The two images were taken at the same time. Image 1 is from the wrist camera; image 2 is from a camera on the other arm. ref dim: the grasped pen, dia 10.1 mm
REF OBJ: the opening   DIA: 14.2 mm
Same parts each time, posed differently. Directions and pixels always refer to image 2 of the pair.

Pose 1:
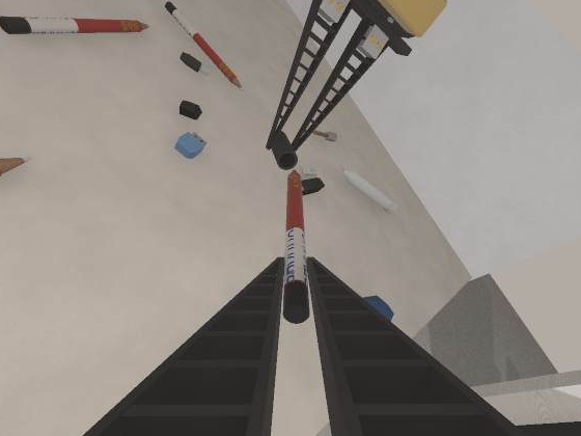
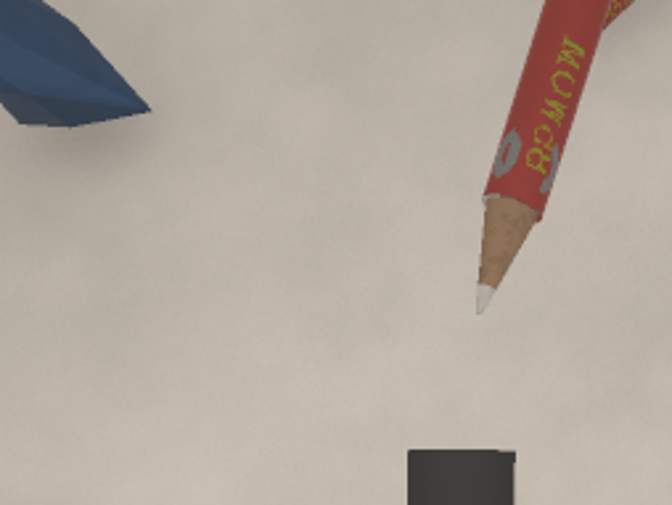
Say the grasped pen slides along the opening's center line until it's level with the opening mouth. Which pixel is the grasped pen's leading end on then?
(477, 450)
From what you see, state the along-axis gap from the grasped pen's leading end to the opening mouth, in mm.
22 mm

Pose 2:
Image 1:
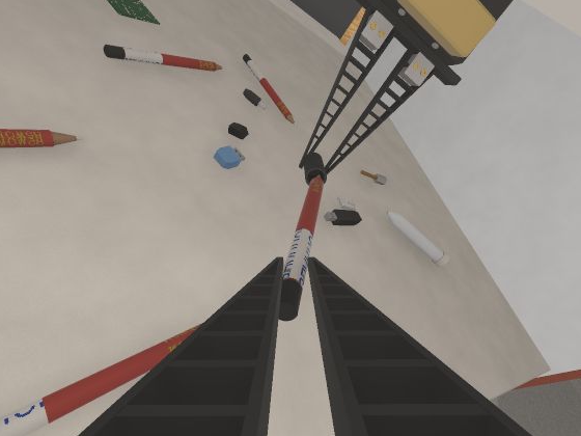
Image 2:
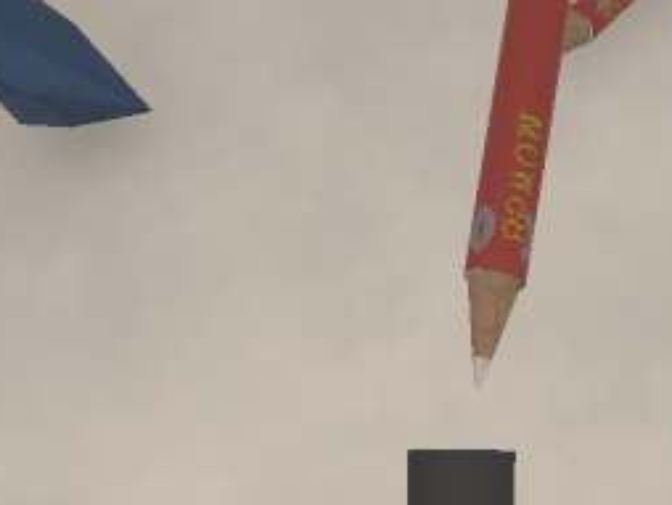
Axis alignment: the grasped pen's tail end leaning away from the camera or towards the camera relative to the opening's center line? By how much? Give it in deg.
away, 5 degrees
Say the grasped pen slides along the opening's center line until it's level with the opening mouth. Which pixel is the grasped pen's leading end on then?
(476, 450)
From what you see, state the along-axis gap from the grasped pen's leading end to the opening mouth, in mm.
10 mm
